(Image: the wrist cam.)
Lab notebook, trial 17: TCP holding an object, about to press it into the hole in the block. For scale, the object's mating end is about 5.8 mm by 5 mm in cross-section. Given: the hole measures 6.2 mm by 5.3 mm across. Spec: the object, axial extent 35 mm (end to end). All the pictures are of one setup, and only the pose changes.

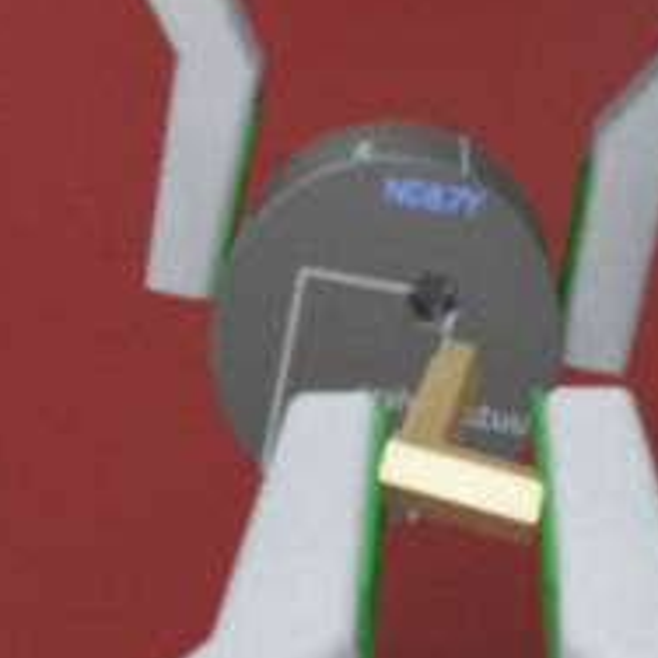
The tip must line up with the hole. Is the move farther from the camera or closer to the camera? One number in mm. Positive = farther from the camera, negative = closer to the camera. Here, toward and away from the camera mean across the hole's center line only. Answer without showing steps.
1.5
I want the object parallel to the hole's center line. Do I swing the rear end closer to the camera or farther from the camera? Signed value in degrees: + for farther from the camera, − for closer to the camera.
8
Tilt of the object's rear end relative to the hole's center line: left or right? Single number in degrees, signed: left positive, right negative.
7
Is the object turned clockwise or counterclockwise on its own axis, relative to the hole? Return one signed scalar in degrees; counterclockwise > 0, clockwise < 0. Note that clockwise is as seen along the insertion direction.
-1
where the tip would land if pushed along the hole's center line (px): x=456, y=289

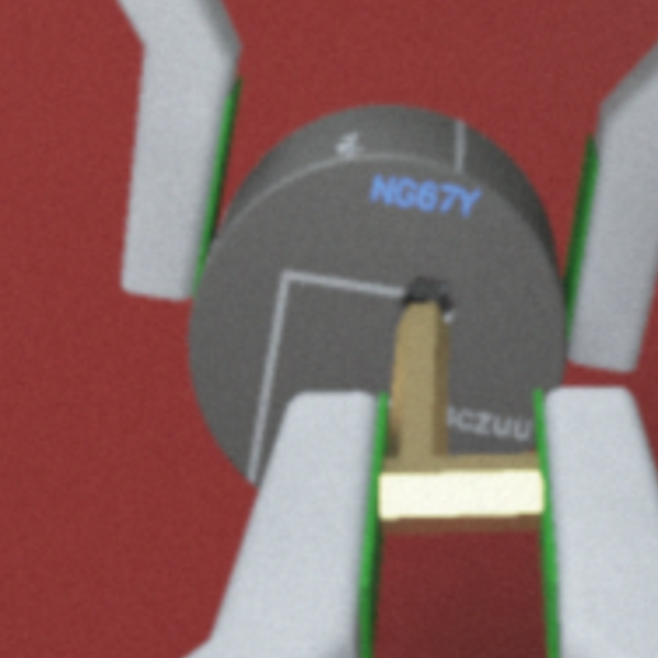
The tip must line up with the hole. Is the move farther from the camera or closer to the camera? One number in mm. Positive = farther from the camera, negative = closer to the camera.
1.6
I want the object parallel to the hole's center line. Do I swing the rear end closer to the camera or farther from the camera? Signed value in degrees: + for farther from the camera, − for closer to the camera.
3
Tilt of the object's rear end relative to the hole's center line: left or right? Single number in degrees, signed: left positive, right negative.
0
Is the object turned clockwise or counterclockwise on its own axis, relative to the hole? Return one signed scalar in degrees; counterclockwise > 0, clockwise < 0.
10
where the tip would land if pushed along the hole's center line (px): x=425, y=292

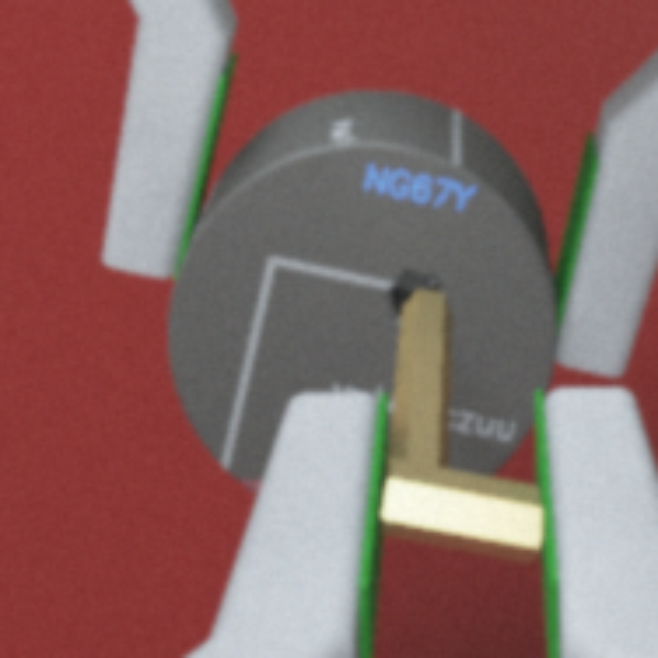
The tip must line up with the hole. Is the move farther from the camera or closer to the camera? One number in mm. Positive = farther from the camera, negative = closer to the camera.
0.4
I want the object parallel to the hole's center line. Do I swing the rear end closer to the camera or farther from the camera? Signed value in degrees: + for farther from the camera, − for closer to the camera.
0
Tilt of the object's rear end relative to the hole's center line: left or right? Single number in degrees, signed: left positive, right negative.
0
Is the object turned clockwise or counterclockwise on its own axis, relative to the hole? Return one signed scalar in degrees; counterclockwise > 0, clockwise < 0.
1
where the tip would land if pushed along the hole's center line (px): x=428, y=297

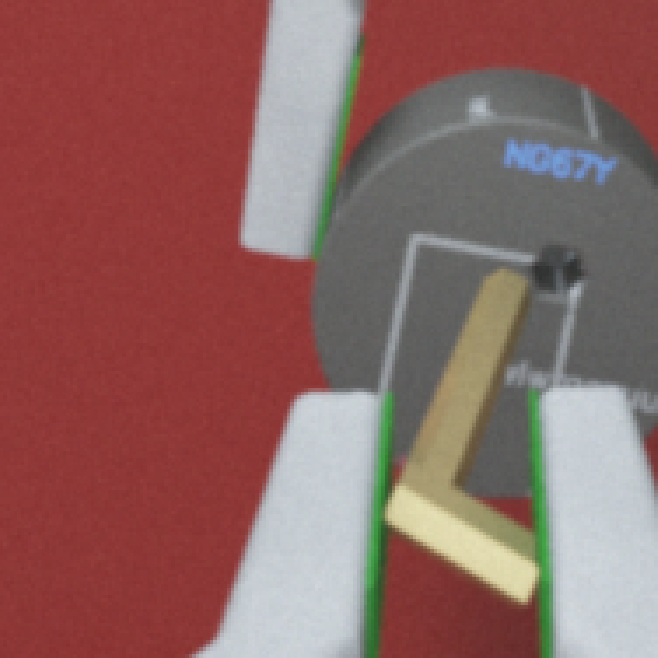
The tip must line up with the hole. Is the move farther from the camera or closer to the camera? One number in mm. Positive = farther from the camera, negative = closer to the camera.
1.0
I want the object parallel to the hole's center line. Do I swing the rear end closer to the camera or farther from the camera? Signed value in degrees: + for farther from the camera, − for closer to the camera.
-6
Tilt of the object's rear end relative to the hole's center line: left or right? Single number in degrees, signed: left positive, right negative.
16
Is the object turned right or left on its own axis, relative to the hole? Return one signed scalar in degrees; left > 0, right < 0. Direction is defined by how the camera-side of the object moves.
-11
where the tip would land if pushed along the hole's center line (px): x=508, y=270

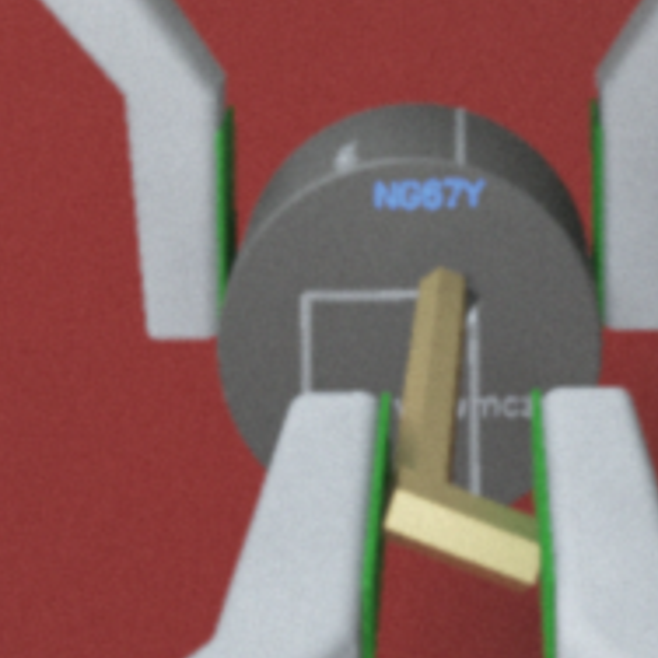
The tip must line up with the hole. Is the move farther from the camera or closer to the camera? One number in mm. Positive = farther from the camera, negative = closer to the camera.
4.1
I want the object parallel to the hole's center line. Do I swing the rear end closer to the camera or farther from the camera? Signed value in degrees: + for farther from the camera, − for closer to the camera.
-6
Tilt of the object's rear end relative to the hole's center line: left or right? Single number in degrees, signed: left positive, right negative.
3
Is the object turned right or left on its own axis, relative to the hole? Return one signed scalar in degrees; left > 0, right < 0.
-23
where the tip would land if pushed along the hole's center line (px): x=445, y=267

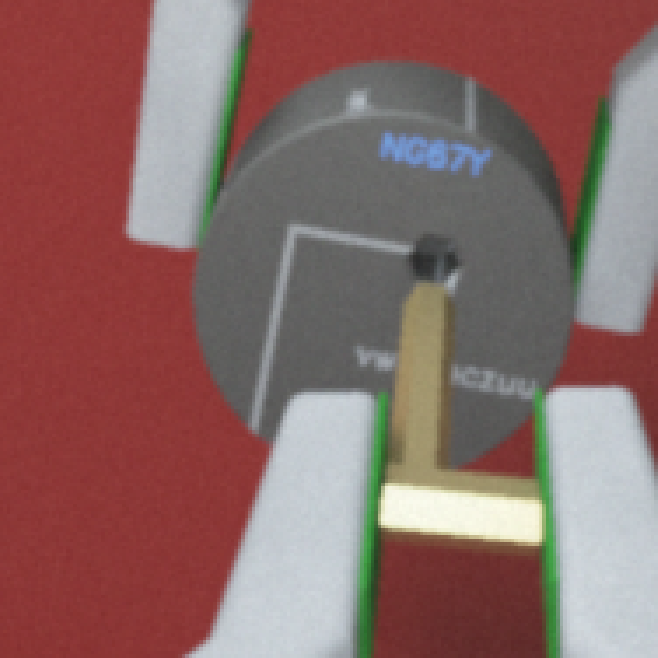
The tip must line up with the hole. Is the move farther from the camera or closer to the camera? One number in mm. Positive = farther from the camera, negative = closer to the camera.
-1.5
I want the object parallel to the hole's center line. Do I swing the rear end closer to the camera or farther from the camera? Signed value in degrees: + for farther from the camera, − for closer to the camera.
-1
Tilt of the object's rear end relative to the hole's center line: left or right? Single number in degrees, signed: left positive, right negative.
0
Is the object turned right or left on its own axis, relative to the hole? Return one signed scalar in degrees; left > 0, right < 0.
4
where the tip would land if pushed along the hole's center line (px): x=432, y=276

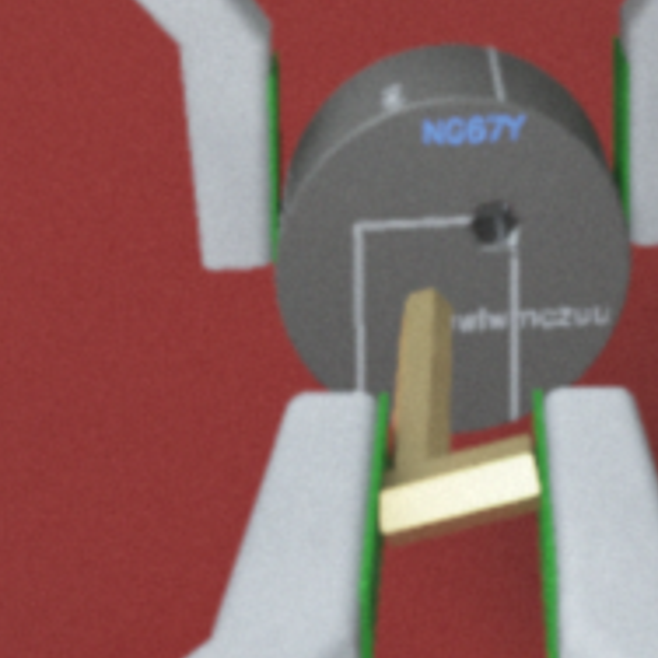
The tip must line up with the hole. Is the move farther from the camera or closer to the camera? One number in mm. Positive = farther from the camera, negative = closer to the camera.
1.0
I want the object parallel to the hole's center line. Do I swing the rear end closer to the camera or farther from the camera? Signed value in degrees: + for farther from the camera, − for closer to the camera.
5
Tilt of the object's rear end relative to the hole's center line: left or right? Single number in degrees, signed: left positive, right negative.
4
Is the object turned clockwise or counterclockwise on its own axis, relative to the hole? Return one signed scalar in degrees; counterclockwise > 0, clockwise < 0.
14
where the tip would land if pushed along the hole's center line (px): x=422, y=229

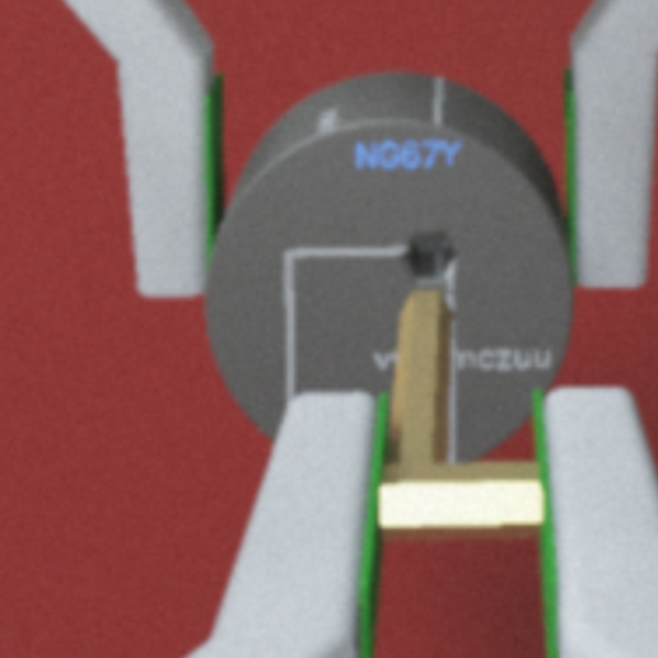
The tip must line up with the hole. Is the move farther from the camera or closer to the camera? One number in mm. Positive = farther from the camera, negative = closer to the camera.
0.0
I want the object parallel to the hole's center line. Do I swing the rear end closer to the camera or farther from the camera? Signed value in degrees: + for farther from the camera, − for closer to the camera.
0
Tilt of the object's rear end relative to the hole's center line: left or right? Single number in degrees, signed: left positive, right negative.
0
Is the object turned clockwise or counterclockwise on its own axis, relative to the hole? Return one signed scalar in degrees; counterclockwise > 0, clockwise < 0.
0
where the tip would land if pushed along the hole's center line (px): x=430, y=258
